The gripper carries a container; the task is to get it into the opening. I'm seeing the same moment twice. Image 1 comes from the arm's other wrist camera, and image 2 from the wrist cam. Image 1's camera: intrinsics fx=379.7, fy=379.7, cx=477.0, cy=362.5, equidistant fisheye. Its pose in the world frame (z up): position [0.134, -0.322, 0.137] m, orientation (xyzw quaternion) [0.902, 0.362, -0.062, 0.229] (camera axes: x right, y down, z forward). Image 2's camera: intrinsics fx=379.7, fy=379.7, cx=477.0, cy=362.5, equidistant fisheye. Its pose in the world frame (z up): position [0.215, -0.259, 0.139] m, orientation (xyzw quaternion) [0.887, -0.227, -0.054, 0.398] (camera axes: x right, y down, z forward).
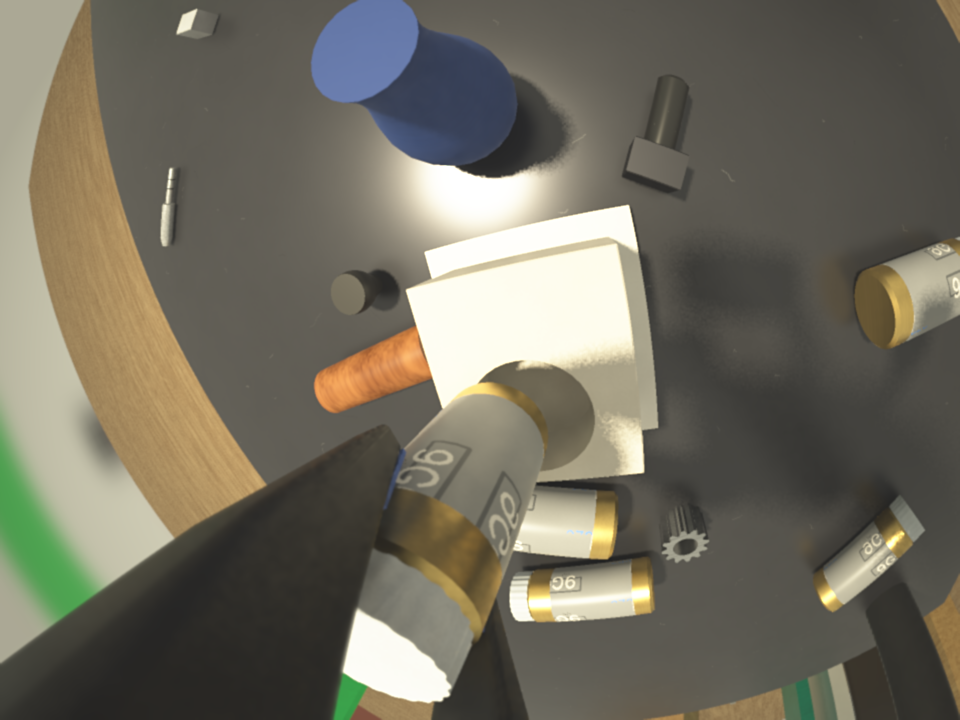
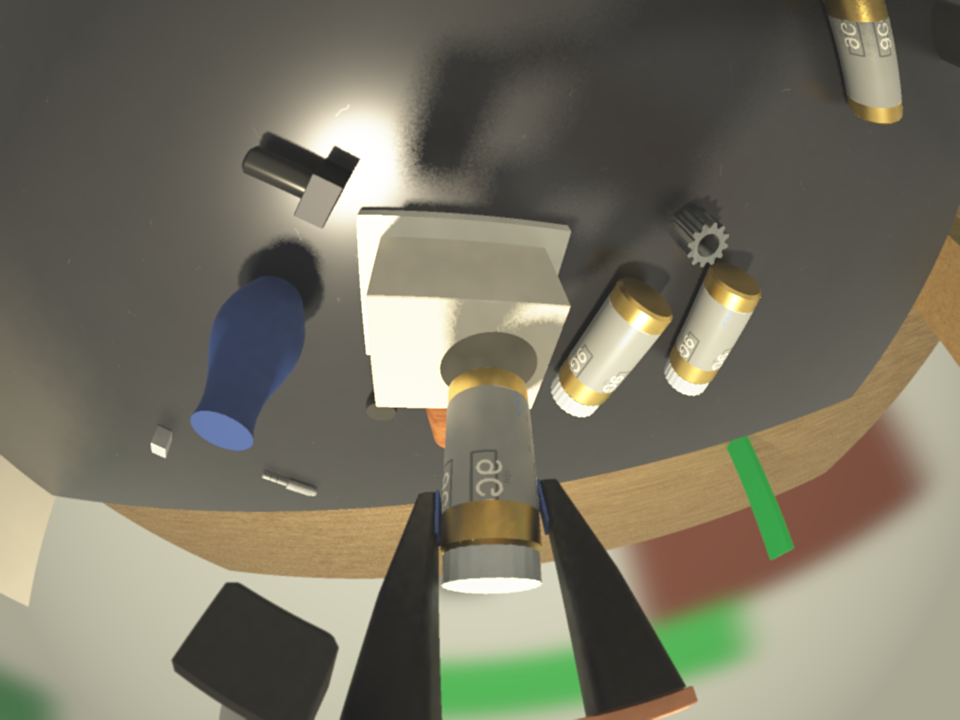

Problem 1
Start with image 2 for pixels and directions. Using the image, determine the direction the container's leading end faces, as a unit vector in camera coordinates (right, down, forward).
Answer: [0.00, -0.73, 0.68]

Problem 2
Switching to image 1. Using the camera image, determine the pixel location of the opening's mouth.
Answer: (530, 420)

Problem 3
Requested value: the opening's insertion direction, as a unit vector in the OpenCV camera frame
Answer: [0.28, -0.37, 0.89]

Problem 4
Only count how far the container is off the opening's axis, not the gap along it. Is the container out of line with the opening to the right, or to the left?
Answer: left

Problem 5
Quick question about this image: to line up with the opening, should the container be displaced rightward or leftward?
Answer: It should be displaced rightward.

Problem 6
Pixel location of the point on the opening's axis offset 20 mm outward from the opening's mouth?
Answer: (520, 451)

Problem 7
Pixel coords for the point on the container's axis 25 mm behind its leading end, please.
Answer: (474, 466)

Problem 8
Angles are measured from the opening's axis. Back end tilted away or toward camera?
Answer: toward

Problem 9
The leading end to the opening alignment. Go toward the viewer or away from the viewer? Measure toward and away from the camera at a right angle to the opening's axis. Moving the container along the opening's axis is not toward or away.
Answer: Toward

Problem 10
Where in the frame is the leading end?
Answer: (496, 430)

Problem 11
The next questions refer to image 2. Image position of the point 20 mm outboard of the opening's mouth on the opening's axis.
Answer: (493, 401)

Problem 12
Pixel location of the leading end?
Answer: (487, 390)

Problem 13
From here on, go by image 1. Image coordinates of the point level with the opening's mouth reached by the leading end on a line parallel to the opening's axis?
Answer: (498, 425)

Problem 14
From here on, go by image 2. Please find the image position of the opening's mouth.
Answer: (489, 368)

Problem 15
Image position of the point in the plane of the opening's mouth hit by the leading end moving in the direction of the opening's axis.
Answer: (486, 384)

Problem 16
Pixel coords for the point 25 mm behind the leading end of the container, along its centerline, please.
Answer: (488, 434)

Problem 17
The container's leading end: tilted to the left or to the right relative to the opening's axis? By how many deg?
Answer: 5 degrees right

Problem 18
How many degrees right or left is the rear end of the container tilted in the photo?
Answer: 5° left.
